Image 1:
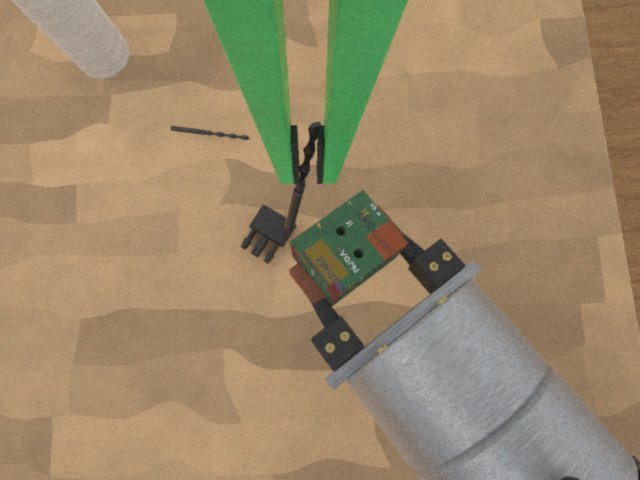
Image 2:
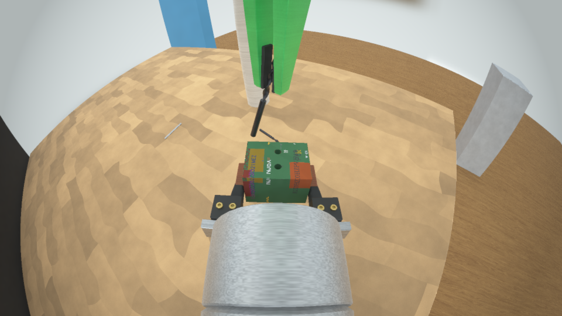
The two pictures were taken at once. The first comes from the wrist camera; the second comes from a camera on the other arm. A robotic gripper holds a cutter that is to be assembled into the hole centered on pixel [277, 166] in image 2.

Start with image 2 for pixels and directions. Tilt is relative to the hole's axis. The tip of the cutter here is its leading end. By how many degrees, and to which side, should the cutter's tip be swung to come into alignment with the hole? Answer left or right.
15 degrees, right
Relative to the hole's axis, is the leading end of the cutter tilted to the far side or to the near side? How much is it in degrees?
near side, 3 degrees
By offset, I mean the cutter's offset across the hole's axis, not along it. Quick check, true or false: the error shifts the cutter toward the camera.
False
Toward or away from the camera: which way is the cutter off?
Away from the camera
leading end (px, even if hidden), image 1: [289, 227]
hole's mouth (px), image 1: [358, 253]
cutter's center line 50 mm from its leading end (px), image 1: [307, 157]
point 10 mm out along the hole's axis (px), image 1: [361, 247]
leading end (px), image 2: [252, 135]
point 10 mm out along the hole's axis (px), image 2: [278, 155]
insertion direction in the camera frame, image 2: [-0.06, 0.68, 0.73]
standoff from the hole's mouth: 0.6 mm
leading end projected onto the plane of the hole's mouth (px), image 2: [253, 136]
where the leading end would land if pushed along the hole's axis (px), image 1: [289, 228]
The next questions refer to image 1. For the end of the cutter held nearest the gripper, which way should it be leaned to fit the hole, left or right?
left
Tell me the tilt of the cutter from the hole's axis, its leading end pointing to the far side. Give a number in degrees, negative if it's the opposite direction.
-12
